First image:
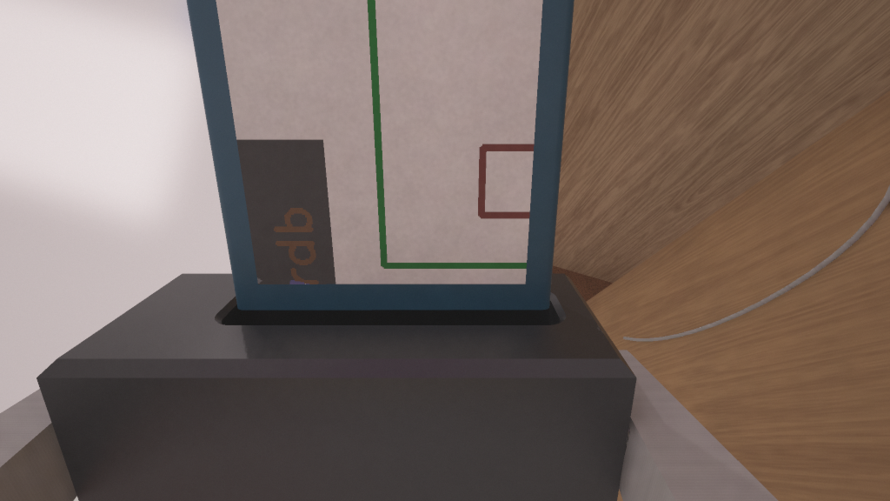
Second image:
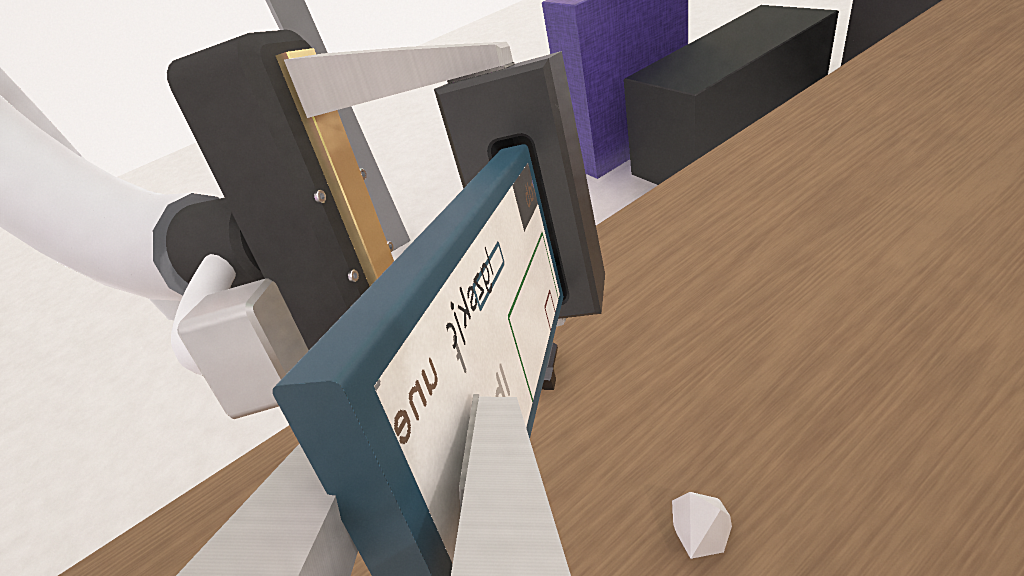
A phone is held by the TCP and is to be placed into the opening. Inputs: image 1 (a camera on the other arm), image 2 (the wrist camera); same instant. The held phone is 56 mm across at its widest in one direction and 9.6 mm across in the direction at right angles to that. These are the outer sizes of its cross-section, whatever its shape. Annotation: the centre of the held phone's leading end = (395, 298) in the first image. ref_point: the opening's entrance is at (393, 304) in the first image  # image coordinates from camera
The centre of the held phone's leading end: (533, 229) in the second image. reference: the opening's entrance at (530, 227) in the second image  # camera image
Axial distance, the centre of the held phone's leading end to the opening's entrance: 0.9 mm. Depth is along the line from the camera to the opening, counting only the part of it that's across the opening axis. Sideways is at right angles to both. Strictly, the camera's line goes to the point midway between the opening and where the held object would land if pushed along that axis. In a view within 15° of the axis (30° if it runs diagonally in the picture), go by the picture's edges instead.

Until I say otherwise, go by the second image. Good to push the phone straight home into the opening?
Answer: Yes. It's lined up and straight, so push it straight in.
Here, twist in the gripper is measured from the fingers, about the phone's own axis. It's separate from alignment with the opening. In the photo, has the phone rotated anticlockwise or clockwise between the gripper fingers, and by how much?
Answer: It has rotated 14° anticlockwise between the fingers.
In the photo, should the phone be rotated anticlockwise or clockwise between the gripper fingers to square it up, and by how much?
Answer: It should be rotated 14° clockwise between the fingers.
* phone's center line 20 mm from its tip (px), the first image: (391, 193)
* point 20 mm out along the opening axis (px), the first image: (389, 199)
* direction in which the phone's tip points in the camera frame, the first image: [0.00, 0.95, 0.32]
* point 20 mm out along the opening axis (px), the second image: (519, 251)
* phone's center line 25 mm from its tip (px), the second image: (519, 259)
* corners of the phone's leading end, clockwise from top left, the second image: (498, 149), (527, 143), (564, 299), (538, 302)
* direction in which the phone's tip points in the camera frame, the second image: [0.20, -0.45, 0.87]
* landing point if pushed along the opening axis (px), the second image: (533, 228)
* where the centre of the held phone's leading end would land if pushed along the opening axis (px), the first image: (395, 302)
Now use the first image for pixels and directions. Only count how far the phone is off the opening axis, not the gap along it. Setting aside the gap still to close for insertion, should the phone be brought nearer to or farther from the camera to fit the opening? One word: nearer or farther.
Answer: nearer
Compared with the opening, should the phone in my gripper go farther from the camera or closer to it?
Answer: It should go closer to the camera.
